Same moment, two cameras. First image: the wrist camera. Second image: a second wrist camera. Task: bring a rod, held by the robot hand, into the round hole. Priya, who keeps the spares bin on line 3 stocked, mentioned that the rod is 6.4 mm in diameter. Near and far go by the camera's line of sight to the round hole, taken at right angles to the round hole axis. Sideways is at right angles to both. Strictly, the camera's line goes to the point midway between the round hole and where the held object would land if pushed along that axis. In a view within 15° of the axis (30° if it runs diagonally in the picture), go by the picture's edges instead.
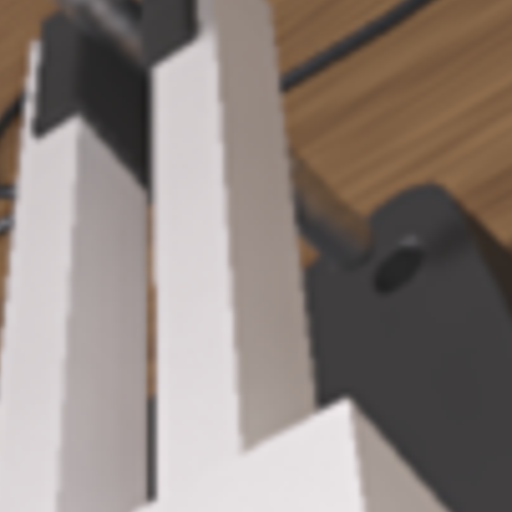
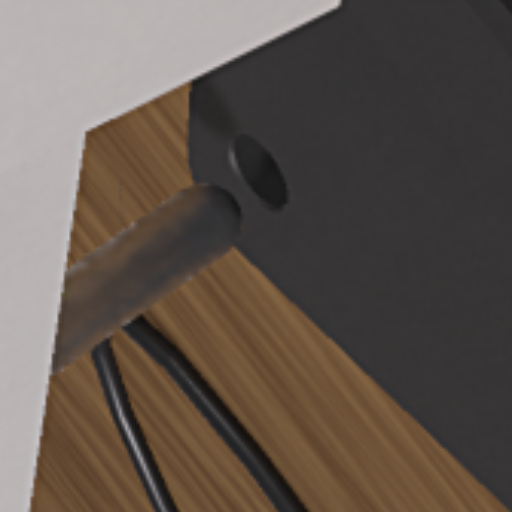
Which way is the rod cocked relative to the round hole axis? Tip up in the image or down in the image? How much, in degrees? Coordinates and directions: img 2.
up, 1°

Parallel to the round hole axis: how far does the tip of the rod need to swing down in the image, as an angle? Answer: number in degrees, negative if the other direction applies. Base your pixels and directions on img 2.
1

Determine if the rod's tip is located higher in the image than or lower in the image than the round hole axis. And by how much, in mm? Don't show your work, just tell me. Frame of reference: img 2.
lower, 0.9 mm

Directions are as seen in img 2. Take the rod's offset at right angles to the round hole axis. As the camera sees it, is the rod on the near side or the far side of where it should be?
the near side

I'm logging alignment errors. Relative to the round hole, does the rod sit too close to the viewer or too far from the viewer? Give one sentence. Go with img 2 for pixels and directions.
It sits too close to the viewer.

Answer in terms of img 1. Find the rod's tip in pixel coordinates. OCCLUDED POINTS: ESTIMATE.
(364, 259)

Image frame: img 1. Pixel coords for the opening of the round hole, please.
(397, 266)

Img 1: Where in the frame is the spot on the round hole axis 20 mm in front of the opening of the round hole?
(283, 158)

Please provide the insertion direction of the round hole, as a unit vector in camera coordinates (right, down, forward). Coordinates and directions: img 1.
[0.69, 0.62, 0.37]

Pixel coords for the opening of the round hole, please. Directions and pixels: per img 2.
(257, 172)

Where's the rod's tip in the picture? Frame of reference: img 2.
(232, 201)

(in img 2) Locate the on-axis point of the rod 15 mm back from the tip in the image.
(90, 301)

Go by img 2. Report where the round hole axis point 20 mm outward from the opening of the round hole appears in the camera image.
(70, 297)

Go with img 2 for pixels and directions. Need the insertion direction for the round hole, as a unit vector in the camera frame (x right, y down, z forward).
[0.80, -0.55, 0.24]

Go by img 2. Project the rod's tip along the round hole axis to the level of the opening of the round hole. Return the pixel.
(272, 175)

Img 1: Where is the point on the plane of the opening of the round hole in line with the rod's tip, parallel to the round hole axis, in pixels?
(389, 282)
